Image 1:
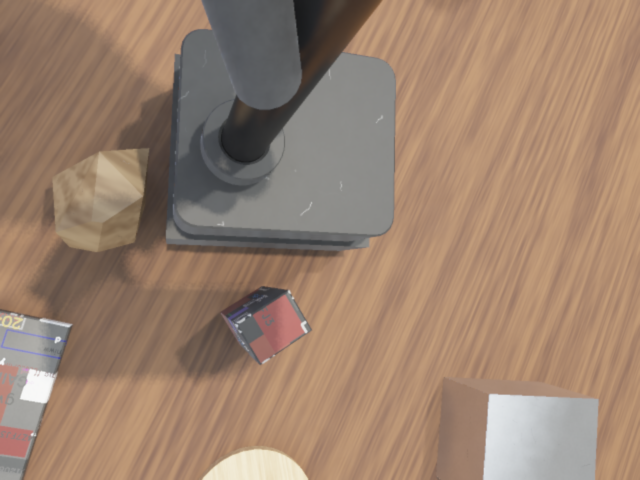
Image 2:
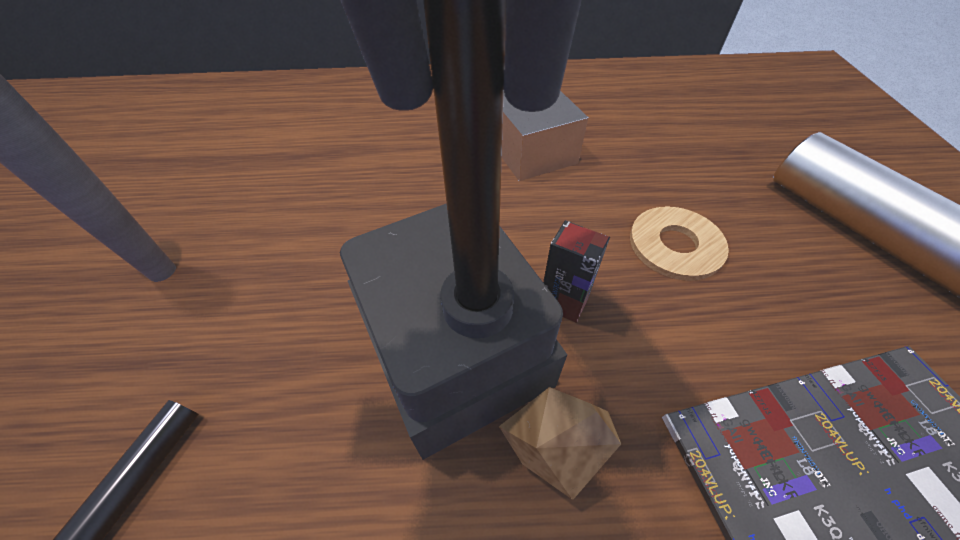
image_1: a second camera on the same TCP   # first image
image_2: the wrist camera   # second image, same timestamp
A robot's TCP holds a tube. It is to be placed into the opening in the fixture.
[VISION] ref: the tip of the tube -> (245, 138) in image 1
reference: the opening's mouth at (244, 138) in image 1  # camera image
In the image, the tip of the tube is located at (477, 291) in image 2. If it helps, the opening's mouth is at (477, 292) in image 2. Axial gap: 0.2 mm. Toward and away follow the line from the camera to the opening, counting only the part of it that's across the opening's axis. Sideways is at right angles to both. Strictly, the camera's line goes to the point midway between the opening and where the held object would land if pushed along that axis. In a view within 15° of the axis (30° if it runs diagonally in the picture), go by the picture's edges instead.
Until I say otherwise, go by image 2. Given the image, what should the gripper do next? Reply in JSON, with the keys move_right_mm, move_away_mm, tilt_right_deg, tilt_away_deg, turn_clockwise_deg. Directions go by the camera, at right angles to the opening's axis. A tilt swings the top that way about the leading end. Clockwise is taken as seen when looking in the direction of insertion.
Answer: {"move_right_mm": 0.0, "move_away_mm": 0.0, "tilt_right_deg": 0, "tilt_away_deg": 0, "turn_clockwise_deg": 0}
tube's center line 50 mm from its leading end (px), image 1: (280, 74)
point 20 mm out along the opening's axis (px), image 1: (256, 119)
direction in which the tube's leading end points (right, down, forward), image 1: [-0.30, 0.06, 0.95]
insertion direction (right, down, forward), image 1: [-0.30, 0.06, 0.95]
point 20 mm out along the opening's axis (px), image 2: (475, 254)
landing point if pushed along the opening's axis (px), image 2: (477, 292)
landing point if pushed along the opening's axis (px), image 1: (245, 138)
